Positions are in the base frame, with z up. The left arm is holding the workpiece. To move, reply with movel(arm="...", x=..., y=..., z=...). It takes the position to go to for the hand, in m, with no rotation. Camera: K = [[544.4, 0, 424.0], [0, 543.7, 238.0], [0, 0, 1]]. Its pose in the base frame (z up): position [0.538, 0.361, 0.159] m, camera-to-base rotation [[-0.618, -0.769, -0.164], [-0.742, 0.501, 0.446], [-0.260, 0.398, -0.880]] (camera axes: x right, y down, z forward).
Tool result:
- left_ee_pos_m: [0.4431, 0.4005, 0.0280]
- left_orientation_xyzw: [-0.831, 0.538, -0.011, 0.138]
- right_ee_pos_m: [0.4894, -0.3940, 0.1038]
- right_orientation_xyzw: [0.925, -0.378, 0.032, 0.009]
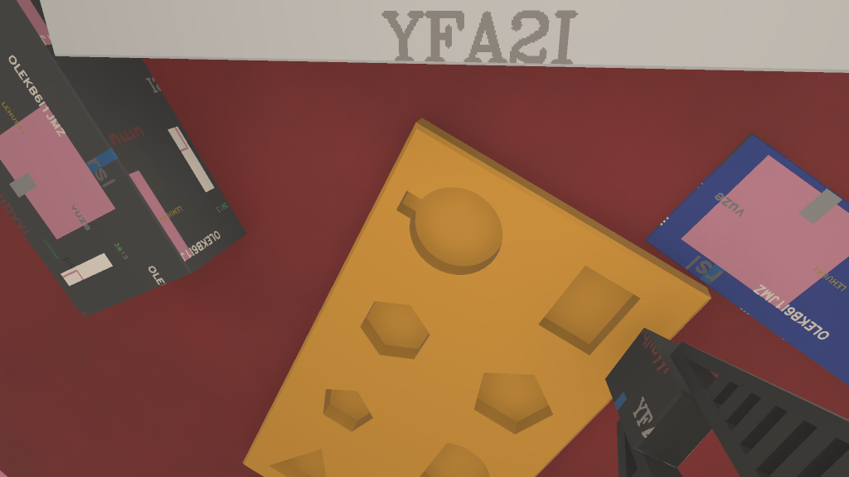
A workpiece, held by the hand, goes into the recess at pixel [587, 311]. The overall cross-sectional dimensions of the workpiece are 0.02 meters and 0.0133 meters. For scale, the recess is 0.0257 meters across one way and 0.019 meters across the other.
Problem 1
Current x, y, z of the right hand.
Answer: [0.4894, -0.3940, 0.1038]

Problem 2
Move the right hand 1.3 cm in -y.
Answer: movel(arm="right", x=0.4894, y=-0.4070, z=0.1038)
